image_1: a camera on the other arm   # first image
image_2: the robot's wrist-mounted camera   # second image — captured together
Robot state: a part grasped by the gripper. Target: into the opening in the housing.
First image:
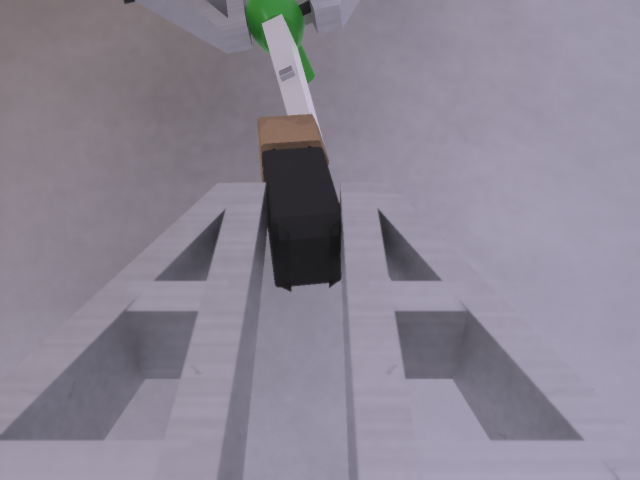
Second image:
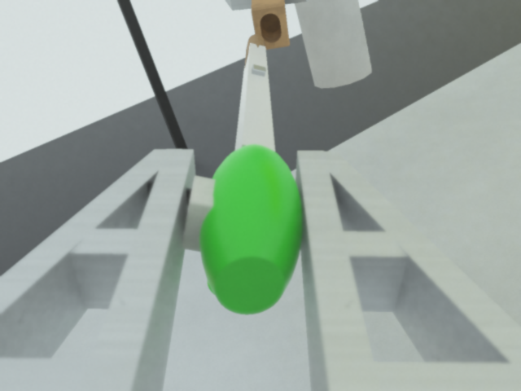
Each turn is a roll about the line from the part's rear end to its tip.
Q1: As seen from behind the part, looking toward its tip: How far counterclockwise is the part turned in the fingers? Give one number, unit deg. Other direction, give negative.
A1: -13.1
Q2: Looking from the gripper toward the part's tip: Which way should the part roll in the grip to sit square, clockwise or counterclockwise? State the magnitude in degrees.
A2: 13.1° counterclockwise
